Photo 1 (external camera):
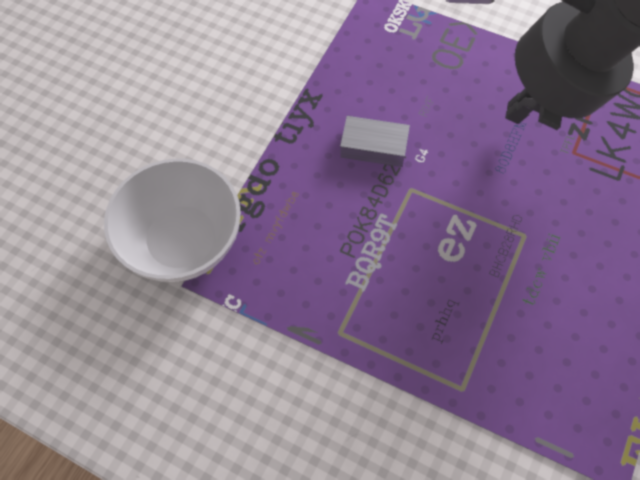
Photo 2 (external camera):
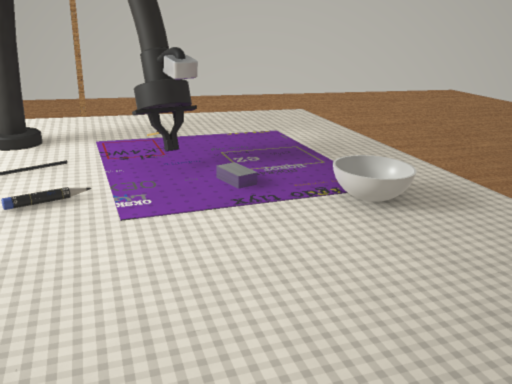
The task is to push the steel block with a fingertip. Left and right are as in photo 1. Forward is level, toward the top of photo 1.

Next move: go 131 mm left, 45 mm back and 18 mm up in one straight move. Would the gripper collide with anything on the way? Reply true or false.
false
